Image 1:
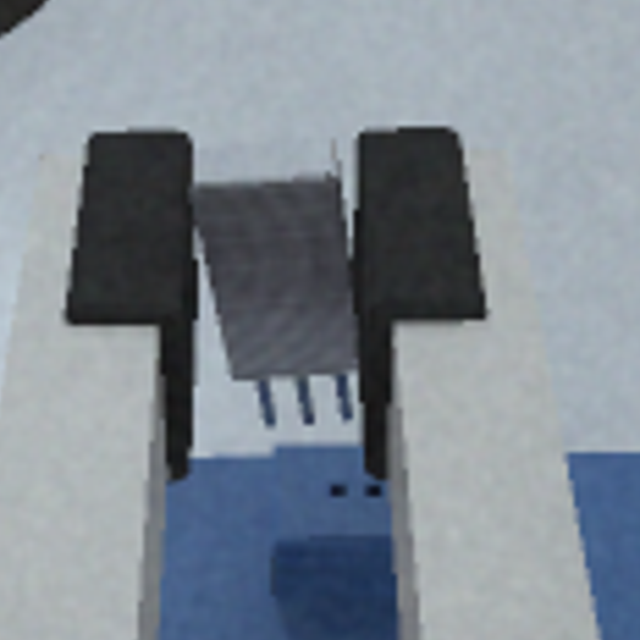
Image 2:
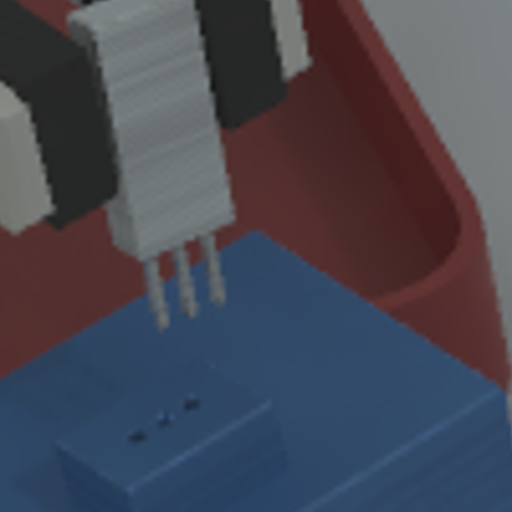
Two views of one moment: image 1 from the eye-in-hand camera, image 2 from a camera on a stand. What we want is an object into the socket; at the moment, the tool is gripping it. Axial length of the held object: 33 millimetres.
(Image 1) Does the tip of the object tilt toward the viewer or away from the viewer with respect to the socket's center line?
Away
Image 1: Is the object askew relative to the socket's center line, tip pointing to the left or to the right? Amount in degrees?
Right, 6°
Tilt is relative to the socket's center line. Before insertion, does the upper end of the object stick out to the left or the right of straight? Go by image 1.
left
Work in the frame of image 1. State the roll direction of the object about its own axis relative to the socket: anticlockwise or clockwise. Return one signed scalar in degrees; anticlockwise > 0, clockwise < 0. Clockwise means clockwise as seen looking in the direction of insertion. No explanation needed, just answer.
-1
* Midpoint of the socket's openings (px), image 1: (374, 488)
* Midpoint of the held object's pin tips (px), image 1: (309, 419)
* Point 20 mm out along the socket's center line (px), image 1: (380, 337)
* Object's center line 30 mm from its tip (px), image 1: (267, 190)
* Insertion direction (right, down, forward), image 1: [0.00, 0.77, 0.63]
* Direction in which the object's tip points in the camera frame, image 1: [0.12, 0.70, 0.70]
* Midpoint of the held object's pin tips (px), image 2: (190, 314)
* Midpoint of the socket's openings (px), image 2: (163, 420)
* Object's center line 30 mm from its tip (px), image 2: (135, 33)
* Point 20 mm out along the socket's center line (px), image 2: (119, 258)
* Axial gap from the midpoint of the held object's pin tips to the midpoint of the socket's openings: 9.7 mm
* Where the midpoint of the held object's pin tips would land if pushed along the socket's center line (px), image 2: (210, 391)
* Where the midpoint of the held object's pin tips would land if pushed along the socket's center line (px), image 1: (308, 489)
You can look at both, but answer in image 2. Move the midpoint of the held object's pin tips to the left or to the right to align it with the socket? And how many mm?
Left, 5.4 mm
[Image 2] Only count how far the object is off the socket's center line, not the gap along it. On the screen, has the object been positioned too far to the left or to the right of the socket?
It has been positioned too far to the right.
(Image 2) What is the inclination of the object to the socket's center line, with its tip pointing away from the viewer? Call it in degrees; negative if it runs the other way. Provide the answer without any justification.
-8
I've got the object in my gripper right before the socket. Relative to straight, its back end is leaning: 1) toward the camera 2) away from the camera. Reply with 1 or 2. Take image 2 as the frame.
2
